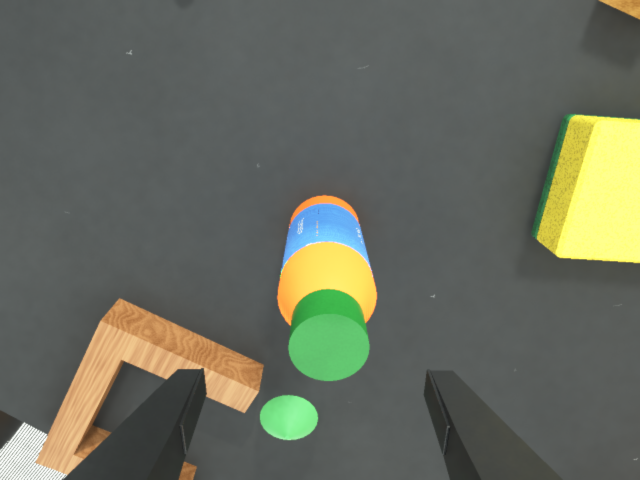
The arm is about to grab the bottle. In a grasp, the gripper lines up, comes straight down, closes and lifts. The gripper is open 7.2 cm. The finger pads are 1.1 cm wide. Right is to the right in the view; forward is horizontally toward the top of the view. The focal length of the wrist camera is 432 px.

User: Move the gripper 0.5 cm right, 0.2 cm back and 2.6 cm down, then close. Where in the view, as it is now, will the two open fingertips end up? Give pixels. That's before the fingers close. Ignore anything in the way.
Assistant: [235, 339] and [421, 340]

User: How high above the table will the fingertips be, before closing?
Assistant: 10.0 cm

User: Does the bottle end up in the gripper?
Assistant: Yes.

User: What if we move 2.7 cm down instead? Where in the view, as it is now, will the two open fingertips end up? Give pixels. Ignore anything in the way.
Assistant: [222, 333] and [409, 334]

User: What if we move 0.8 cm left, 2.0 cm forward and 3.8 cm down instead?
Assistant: [202, 274] and [386, 275]

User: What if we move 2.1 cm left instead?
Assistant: [140, 380] and [360, 382]

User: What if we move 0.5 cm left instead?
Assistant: [191, 380] and [410, 382]
